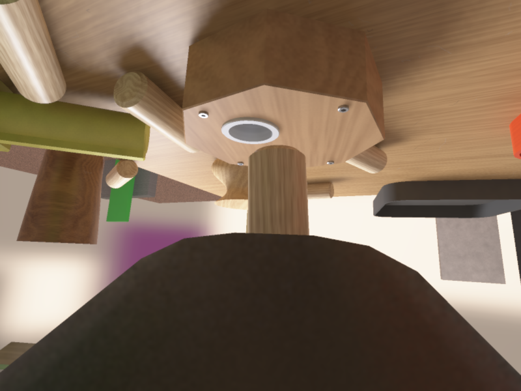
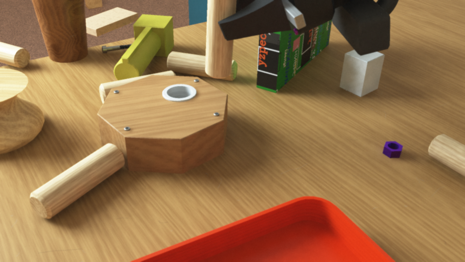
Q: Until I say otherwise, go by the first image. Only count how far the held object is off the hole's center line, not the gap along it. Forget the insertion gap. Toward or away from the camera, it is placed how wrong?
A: Too much toward the camera
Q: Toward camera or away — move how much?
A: 29 mm away from the camera.
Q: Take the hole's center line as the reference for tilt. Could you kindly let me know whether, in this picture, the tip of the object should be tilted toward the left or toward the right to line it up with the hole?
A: The tip should be tilted toward the right.
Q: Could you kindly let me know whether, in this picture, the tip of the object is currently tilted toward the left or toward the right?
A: The tip is tilted toward the left.
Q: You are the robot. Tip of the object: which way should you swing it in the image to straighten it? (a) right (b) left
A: a
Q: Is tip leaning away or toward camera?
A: away
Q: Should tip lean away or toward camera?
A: toward
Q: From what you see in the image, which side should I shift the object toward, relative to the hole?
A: The left
